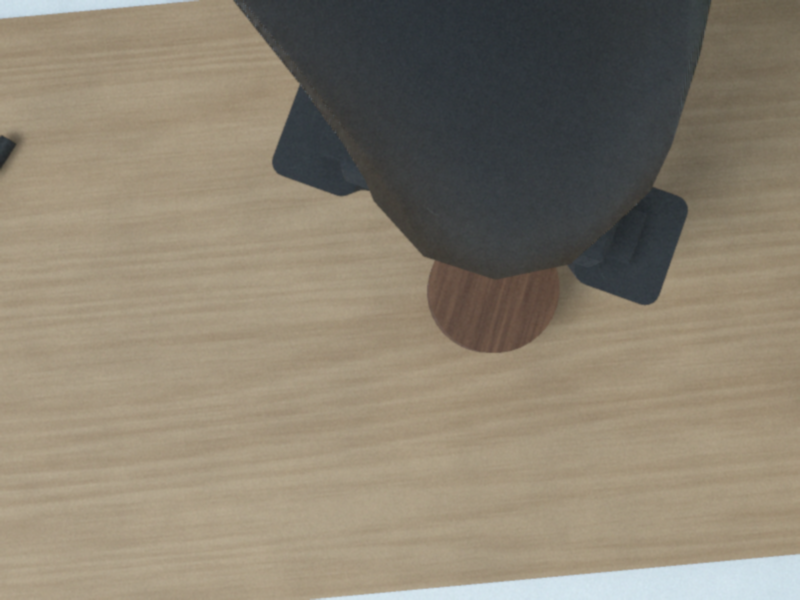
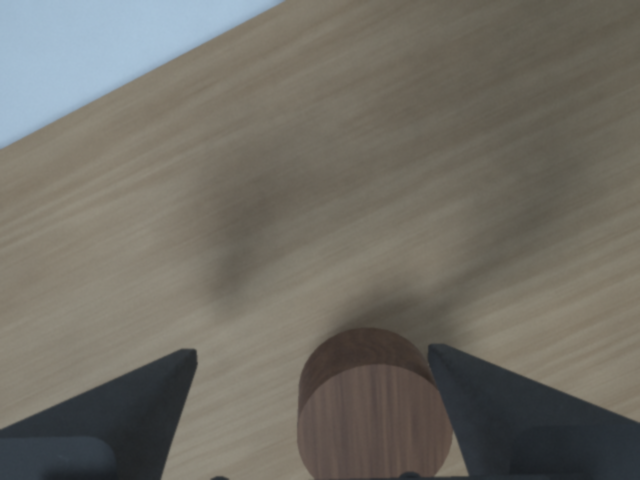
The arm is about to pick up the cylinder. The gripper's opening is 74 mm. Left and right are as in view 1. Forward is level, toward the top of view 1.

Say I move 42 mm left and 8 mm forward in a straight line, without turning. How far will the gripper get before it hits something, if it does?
About 3 mm
